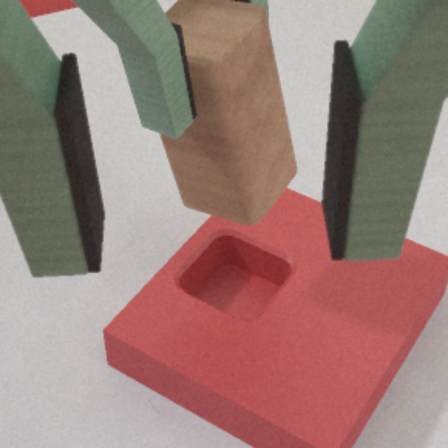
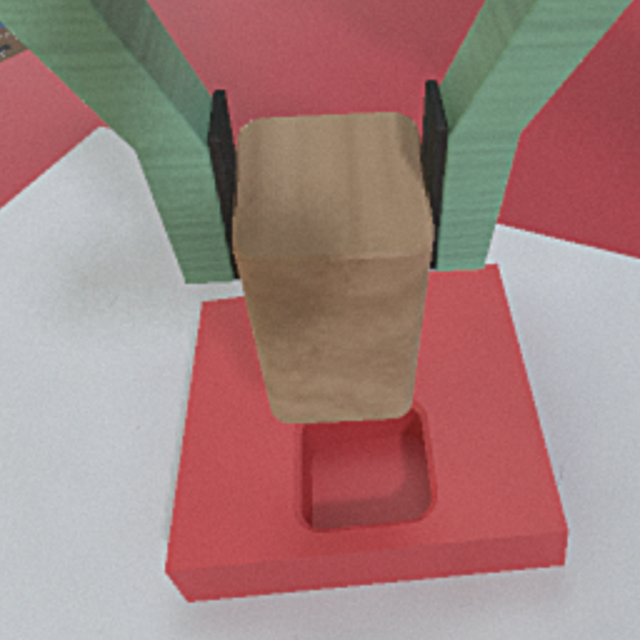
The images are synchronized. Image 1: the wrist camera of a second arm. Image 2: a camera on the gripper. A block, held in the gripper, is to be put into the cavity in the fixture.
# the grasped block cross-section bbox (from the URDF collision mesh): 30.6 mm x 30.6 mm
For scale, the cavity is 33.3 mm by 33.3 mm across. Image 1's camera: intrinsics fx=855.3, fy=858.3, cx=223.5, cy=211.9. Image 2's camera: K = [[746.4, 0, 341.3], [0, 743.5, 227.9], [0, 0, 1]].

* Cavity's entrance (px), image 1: [235, 272]
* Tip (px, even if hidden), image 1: [240, 186]
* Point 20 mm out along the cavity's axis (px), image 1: [236, 233]
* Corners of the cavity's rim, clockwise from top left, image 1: [222, 227], [298, 262], [251, 321], [172, 282]
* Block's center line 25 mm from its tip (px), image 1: [224, 127]
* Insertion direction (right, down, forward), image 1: [-0.01, 0.72, 0.69]
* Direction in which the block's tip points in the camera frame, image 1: [0.21, 0.70, 0.68]
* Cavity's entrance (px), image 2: [362, 460]
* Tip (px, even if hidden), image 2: [339, 357]
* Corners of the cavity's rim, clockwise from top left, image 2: [300, 413], [418, 399], [433, 514], [299, 528]
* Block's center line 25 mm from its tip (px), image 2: [336, 298]
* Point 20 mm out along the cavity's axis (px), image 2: [351, 418]
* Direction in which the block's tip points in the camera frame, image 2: [0.02, 0.60, 0.80]
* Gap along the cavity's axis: 42.8 mm
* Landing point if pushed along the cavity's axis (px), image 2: [364, 456]
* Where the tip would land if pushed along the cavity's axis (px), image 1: [237, 274]
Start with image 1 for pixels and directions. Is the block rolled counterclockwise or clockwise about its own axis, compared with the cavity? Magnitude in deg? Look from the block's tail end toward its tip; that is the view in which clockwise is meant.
0.1 degrees clockwise
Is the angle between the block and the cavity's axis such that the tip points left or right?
Right
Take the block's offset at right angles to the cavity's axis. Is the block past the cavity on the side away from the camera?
No
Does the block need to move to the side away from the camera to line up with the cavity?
Yes
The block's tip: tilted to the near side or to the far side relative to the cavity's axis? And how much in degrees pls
0.9 degrees to the far side
